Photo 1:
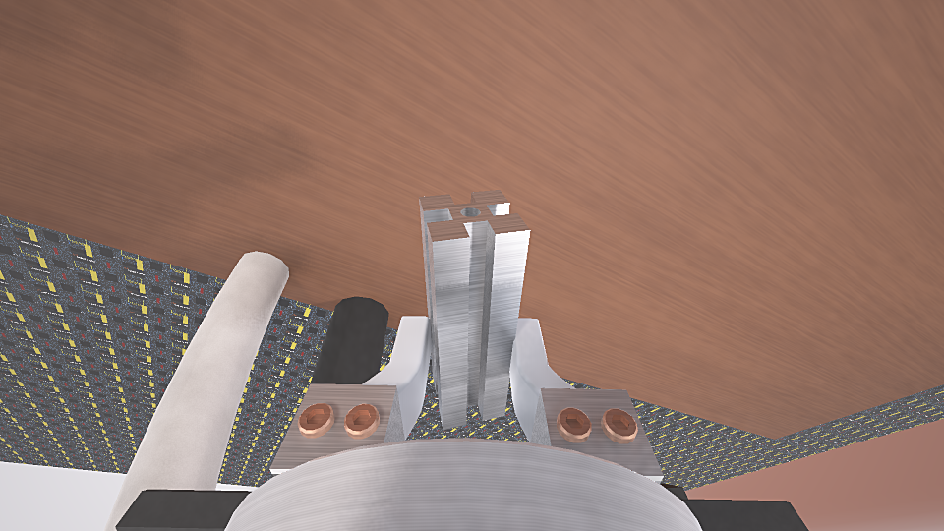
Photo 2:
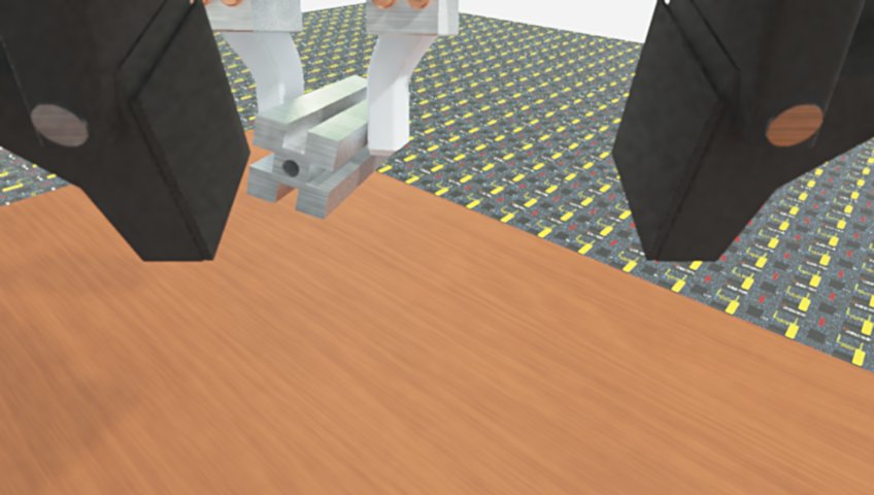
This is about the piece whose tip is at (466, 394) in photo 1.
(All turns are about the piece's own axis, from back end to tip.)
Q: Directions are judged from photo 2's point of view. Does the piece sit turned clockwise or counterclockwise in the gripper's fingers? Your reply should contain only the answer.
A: clockwise

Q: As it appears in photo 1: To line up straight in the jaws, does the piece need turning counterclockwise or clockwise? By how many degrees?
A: clockwise, 14.8°

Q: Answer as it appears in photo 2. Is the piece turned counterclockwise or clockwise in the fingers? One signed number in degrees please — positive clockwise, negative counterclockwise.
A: 14.8

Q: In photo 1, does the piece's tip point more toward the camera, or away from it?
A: away
